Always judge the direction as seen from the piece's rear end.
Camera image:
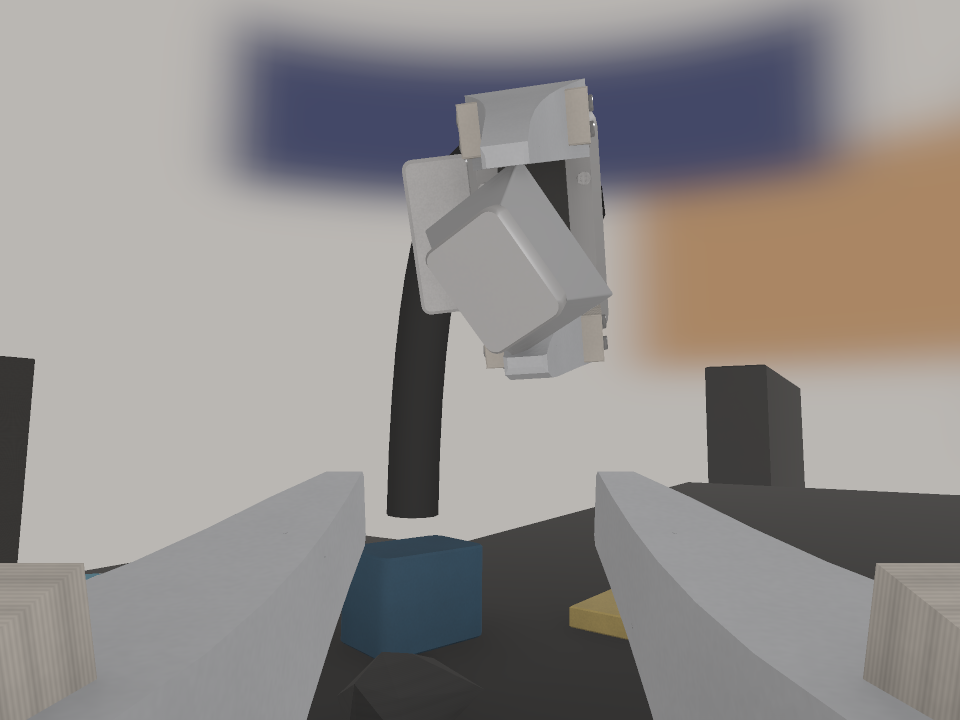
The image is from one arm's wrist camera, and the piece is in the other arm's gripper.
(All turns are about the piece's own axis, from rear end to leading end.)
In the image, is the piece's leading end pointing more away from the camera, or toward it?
toward

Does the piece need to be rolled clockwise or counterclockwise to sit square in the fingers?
counterclockwise
